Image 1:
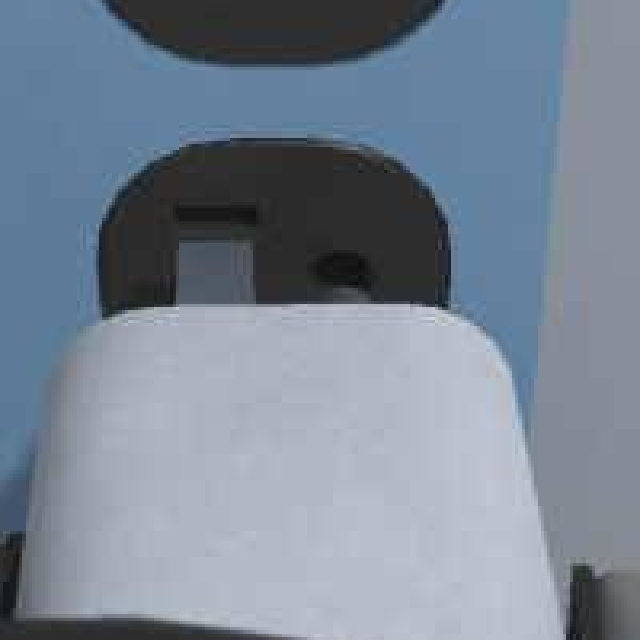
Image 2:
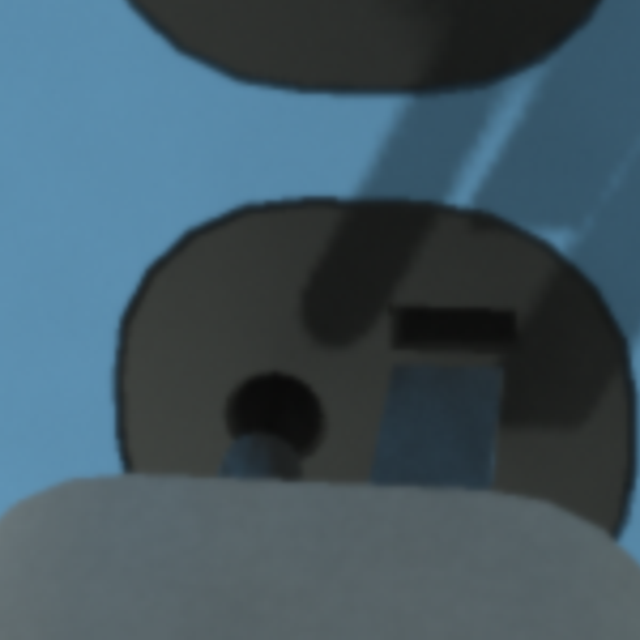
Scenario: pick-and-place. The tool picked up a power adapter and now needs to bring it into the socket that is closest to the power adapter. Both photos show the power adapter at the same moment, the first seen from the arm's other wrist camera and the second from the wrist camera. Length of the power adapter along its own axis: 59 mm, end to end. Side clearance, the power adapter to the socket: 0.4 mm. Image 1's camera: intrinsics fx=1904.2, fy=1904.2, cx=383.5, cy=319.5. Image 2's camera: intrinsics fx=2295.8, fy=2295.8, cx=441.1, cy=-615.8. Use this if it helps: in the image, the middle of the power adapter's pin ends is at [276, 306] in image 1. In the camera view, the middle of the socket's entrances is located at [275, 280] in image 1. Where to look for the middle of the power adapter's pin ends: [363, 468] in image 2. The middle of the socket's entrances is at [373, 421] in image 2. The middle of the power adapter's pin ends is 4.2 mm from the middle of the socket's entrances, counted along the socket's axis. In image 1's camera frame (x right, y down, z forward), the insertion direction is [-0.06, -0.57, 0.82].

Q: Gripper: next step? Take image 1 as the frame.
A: It's lined up and straight, so push it straight in.
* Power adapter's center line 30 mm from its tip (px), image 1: [283, 532]
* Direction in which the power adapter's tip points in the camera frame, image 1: [-0.07, -0.57, 0.82]
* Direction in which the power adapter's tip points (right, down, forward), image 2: [0.11, -0.19, 0.98]
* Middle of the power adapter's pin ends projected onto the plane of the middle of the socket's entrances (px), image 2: [373, 423]
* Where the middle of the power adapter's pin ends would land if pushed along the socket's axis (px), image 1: [275, 280]
